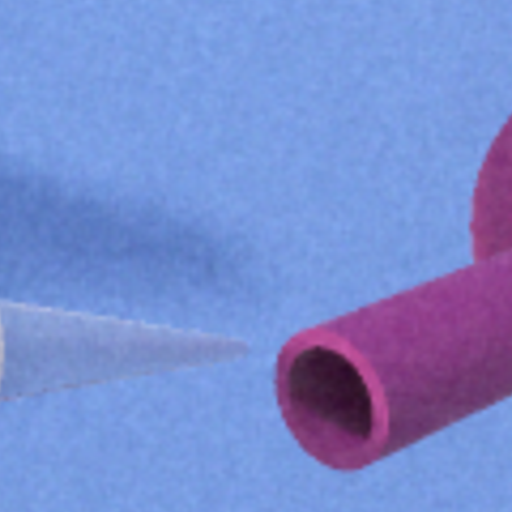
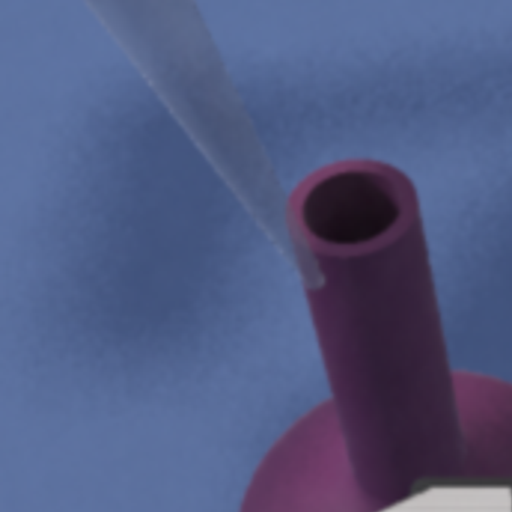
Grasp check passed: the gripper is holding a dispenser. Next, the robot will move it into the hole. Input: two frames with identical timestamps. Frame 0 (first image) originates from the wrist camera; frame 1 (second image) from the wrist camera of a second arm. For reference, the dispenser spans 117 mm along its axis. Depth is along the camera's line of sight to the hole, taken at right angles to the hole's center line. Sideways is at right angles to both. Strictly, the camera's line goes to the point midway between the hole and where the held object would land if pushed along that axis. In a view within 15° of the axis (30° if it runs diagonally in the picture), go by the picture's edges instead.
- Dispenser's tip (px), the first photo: (241, 348)
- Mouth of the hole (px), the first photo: (329, 399)
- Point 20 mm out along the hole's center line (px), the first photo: (181, 464)
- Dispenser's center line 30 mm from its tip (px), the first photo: (45, 350)
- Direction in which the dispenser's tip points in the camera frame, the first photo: [0.67, 0.15, 0.73]
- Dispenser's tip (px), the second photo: (315, 282)
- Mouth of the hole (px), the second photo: (351, 206)
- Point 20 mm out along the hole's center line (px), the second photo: (319, 63)
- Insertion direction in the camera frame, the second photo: [0.04, 0.62, 0.79]
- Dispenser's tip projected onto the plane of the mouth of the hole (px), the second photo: (316, 285)
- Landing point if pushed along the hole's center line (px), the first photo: (244, 347)

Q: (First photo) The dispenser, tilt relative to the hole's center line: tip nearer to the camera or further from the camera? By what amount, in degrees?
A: Further, 15 degrees

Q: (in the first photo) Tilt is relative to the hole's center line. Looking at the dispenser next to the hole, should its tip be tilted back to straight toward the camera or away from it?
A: Its tip should be tilted back toward the camera.

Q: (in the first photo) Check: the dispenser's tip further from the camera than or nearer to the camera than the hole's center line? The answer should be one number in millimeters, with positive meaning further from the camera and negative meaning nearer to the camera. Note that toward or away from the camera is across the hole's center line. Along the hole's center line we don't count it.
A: 8

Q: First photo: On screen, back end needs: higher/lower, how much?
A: Lower, 11°

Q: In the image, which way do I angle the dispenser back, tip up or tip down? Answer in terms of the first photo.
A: Tip up
